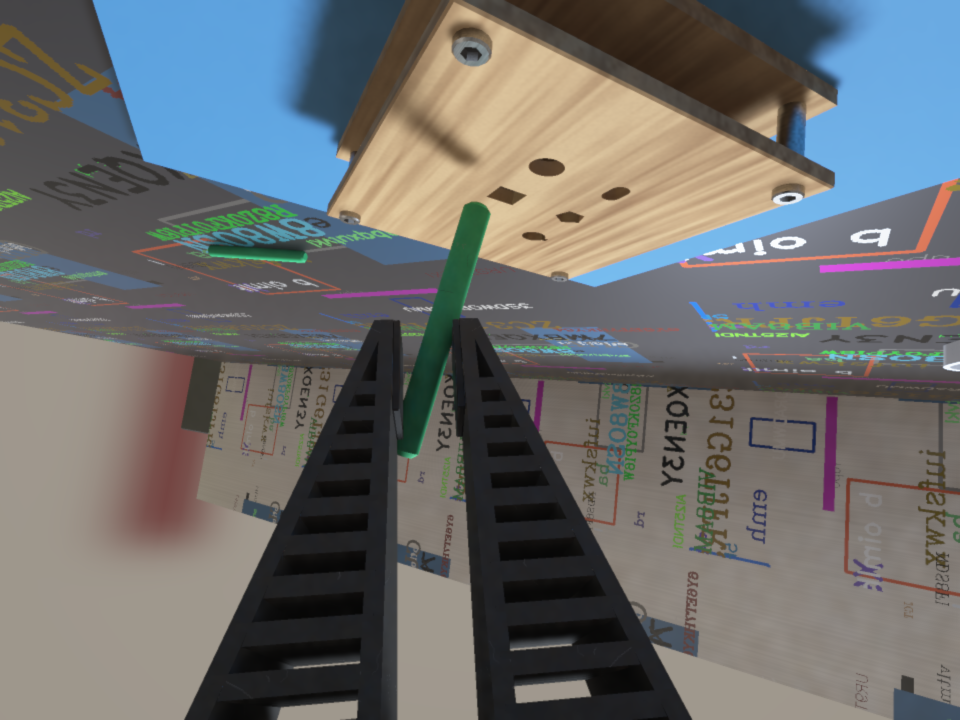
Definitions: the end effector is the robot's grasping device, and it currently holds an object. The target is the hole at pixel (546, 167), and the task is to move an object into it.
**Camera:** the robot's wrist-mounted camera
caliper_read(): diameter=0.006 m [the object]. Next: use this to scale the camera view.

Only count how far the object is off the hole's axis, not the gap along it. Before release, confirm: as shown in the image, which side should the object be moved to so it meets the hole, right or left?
Right

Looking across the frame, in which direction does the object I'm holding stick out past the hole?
To the left.

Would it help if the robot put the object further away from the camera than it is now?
No

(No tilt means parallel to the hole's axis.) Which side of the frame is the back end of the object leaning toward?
Left
